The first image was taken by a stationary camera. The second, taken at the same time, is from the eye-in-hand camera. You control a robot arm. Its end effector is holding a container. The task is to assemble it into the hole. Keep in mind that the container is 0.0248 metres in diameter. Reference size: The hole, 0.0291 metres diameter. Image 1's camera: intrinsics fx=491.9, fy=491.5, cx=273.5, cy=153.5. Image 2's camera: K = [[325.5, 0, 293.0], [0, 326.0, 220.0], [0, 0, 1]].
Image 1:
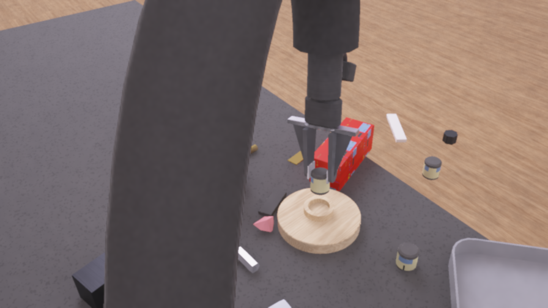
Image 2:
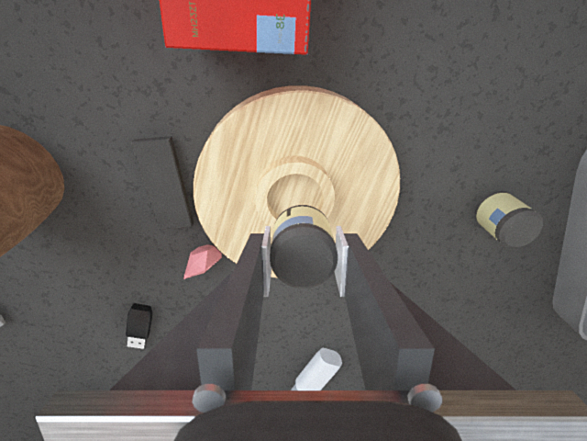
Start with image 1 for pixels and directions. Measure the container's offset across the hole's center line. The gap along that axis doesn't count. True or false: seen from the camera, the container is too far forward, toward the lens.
True
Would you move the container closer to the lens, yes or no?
No
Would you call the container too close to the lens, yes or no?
Yes
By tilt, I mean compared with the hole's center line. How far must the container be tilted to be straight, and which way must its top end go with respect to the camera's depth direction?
11 degrees, top end toward the camera
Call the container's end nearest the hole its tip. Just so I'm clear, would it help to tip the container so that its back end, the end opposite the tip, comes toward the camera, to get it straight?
Yes
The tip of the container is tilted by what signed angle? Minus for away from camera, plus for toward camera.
+11°
